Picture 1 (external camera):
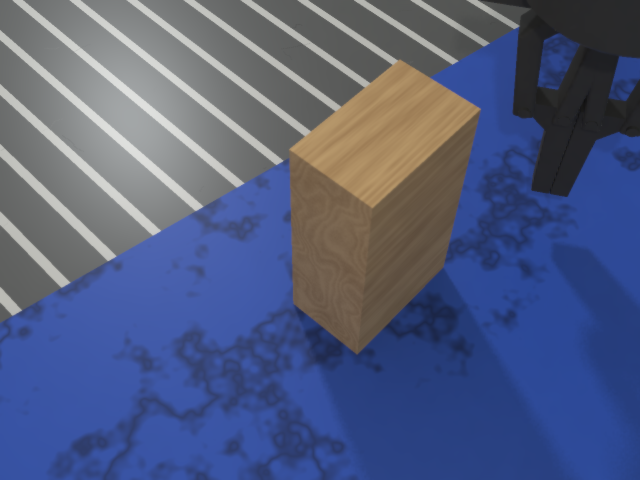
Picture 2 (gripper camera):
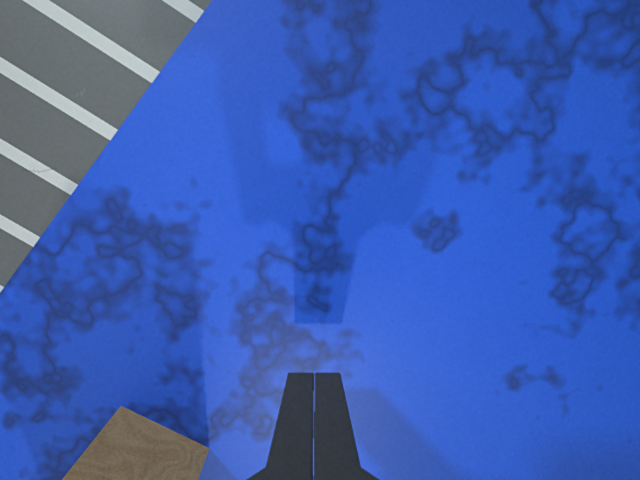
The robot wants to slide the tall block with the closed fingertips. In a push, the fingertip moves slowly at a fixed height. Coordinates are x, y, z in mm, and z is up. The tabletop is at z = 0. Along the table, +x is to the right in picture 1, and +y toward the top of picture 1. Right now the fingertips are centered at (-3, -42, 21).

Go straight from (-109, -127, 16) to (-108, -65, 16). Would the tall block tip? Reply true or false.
false
